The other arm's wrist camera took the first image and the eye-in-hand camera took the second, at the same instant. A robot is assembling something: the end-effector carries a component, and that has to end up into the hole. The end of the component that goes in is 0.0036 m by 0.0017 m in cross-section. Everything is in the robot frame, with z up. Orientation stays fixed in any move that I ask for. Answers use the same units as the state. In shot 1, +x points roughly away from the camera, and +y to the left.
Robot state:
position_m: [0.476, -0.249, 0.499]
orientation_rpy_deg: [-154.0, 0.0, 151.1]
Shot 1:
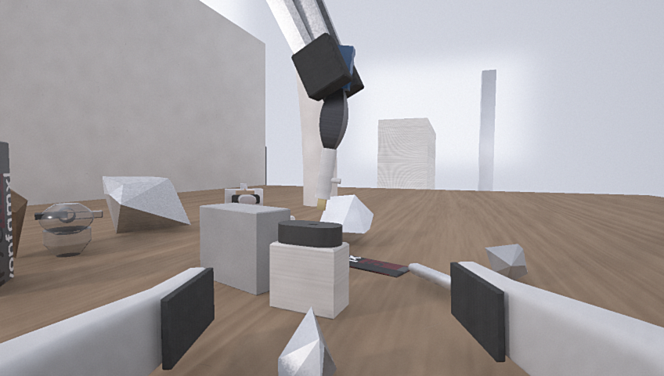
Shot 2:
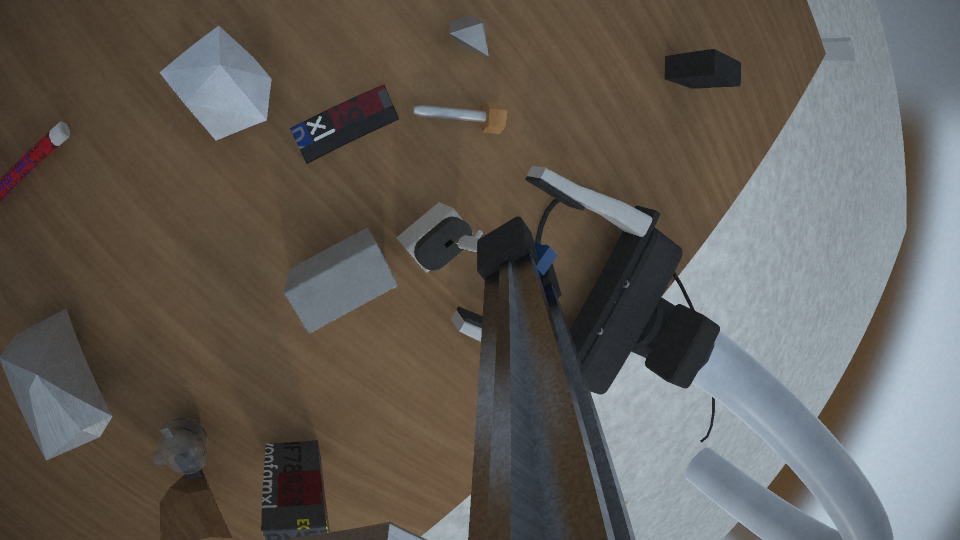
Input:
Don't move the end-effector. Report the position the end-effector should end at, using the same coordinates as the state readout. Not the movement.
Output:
[0.476, -0.249, 0.499]
